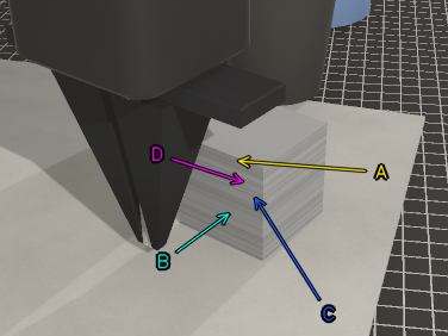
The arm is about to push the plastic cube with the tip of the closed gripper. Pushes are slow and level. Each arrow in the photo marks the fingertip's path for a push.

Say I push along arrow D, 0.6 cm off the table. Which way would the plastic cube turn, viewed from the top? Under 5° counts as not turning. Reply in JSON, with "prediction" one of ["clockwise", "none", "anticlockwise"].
{"prediction": "clockwise"}
